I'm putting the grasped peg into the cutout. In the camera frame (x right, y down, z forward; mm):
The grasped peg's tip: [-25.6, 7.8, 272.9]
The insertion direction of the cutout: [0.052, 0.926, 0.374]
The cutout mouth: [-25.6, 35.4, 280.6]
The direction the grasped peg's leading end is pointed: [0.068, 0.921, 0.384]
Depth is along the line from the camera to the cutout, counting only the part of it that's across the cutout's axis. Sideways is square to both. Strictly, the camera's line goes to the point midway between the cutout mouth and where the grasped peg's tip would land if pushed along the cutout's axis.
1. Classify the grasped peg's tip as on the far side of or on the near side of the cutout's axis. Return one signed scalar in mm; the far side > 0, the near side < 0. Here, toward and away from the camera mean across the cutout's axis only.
+3
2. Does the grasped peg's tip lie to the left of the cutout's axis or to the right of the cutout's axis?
right
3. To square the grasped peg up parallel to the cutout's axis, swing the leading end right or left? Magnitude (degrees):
left, 1 degree
